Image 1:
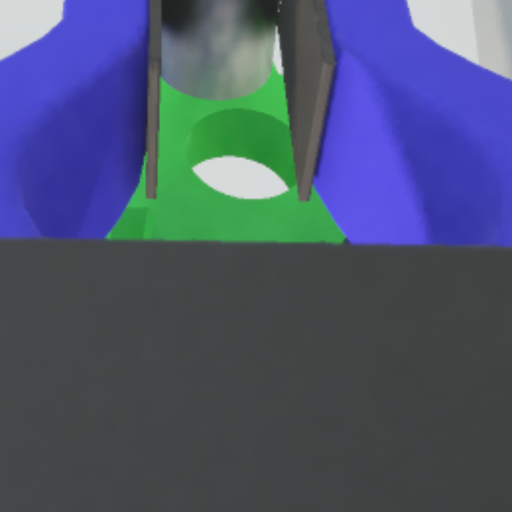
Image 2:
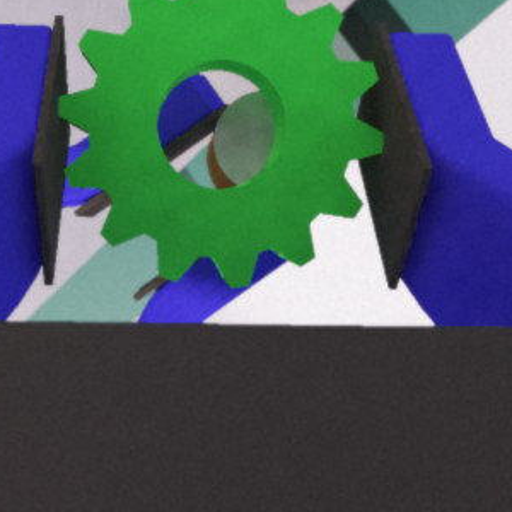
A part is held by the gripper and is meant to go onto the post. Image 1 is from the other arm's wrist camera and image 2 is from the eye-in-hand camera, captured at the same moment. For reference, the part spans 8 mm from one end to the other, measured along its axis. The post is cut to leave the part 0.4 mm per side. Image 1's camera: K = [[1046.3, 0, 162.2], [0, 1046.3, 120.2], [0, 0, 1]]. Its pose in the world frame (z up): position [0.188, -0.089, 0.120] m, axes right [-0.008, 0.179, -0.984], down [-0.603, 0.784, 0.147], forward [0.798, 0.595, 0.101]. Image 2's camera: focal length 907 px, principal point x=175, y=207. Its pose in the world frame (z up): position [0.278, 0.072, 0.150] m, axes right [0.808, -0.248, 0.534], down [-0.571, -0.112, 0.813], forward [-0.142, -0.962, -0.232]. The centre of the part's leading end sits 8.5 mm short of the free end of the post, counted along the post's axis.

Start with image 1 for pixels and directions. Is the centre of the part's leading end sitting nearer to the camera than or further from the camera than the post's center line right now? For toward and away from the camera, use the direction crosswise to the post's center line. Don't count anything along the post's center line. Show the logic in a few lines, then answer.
Leading end at x=246, y=152, post at x=213, y=62
Gap along the axis ≈ 8.5 mm
Pushed straight on, it lands at x=252, y=88
Its miss has a component of 21.7 px nearer to the camera
Scale that way ≈ 6.24 px/mm
Offset = 21.7 / 6.24 = 3.5 mm
=> nearer
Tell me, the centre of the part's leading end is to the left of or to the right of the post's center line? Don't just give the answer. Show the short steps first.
Leading end at x=246, y=152, post at x=213, y=62
Gap along the axis ≈ 8.5 mm
Pushed straight on, it lands at x=252, y=88
Its miss has a component of 41.5 px to the right
Scale that way ≈ 10.07 px/mm
Offset = 41.5 / 10.07 = 4.1 mm
=> right
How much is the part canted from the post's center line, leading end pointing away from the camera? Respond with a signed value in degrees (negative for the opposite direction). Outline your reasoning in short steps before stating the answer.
Leading end at x=246, y=152
10 mm back along its center line: x=232, y=212
If it were straight, that would be at x=238, y=218
The difference has a component of 5.4 px further from the camera
At about 6.55 px/mm, that's 5.4 / 6.55 = 0.8 mm
Its tail end leans asin(0.8 / 10) = 5° that way, so its leading end points nearer to the camera
=> -5
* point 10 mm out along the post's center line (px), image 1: x=208, y=136
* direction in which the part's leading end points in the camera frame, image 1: [0.09, -0.69, -0.72]
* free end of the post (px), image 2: x=264, y=141
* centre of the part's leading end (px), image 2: x=215, y=130
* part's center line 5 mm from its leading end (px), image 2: x=219, y=126
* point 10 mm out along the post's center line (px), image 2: x=267, y=136
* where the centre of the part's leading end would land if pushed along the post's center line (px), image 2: x=218, y=135
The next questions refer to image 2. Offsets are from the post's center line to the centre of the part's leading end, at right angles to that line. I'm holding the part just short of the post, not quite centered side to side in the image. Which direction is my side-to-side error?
Leftward.
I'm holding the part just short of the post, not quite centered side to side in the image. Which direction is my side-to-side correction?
Rightward.
